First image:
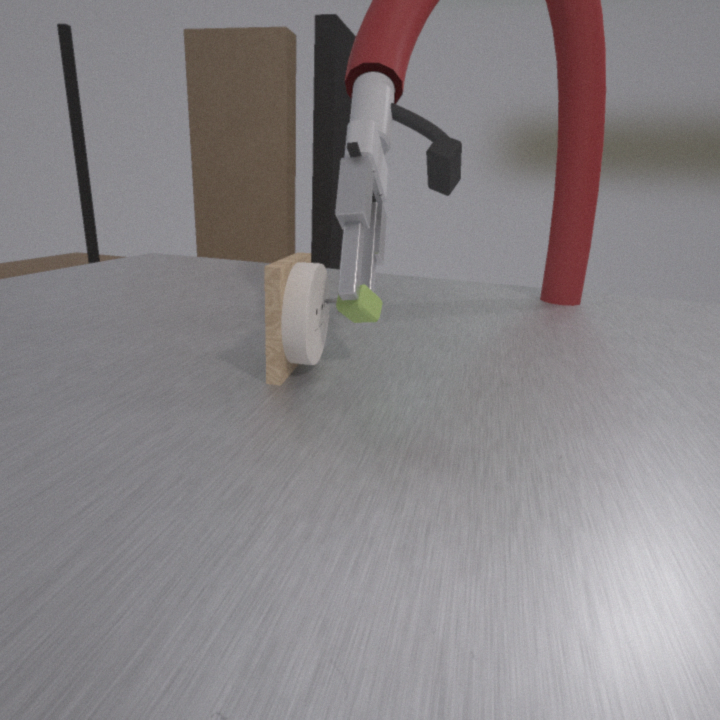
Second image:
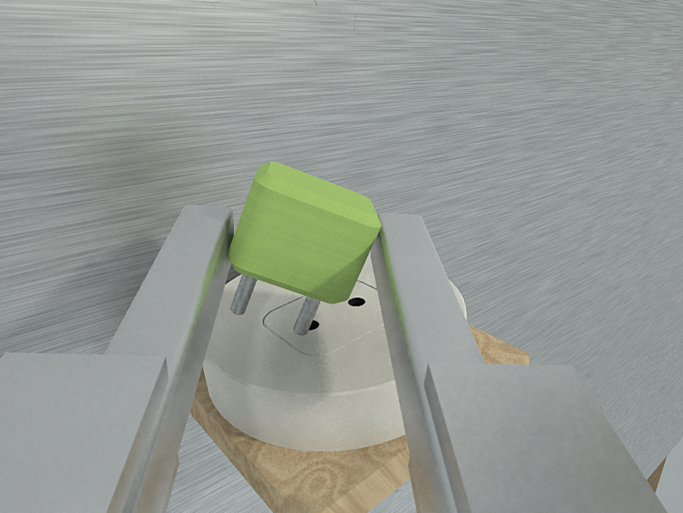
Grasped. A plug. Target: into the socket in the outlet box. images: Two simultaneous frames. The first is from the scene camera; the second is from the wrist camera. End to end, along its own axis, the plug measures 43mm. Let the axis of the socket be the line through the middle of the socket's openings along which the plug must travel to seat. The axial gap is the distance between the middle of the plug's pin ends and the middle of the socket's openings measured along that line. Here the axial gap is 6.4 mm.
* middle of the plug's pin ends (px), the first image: (332, 305)
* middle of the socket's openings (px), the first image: (319, 309)
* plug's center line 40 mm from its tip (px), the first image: (370, 303)
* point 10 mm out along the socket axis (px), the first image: (330, 310)
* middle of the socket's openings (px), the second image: (334, 313)
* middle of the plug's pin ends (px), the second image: (268, 322)
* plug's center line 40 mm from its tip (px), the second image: (318, 196)
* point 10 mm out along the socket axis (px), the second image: (331, 285)
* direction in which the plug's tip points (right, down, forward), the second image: [-0.37, 0.87, 0.32]
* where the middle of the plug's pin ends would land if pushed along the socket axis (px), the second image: (271, 340)
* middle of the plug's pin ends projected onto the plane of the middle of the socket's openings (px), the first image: (325, 305)
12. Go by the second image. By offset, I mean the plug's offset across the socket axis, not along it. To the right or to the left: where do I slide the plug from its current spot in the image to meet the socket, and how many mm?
To the right, 20 mm
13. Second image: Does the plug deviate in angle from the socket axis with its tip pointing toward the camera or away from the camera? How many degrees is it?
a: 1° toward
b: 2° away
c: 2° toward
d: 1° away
c
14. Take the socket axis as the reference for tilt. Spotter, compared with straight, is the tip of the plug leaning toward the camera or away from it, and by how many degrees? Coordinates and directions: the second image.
Toward the camera, 2°
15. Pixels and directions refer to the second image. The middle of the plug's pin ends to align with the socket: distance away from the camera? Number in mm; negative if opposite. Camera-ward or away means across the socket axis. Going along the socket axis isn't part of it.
11
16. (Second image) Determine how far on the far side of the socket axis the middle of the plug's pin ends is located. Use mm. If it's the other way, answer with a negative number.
-11
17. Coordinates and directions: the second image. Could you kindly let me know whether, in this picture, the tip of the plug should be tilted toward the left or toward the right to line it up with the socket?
The tip should be tilted toward the right.
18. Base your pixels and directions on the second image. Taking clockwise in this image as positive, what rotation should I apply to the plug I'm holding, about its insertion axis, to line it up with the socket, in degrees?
-37°
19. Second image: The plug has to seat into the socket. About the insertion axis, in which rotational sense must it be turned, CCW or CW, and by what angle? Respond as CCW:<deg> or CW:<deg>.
CCW:37
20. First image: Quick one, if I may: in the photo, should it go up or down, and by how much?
Down, 4 mm
